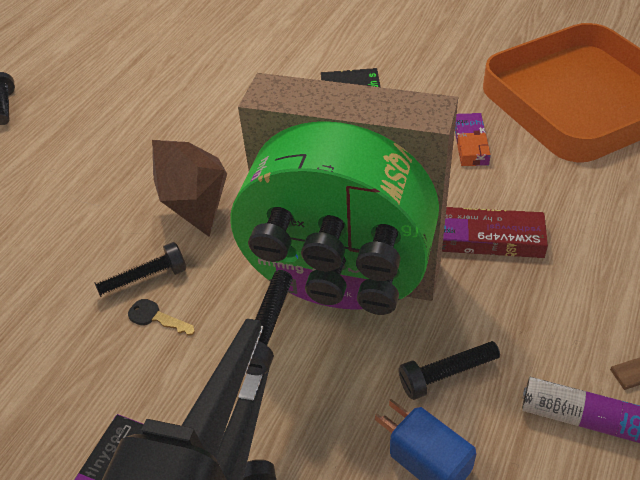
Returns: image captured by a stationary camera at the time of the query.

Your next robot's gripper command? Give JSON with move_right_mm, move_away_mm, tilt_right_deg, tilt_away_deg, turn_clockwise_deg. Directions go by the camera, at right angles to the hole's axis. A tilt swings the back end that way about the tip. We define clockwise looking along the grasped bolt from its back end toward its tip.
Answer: {"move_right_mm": -4.1, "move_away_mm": 0.2, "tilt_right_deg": 0, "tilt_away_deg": 0, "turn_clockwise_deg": 0}

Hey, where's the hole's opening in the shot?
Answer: (285, 252)

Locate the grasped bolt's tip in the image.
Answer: (283, 276)

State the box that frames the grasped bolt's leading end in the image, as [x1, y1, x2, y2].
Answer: [274, 269, 292, 282]

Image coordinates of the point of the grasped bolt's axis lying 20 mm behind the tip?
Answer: (273, 302)

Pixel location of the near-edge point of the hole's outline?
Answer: (287, 246)

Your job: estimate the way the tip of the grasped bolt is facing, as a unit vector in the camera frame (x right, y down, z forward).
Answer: [0.27, -0.72, 0.64]

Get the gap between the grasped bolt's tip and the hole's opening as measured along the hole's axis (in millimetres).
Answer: 16.8

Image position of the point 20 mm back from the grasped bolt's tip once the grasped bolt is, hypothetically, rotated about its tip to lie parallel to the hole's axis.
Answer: (273, 302)

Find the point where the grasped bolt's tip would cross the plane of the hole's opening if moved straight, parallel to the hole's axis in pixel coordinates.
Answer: (291, 255)
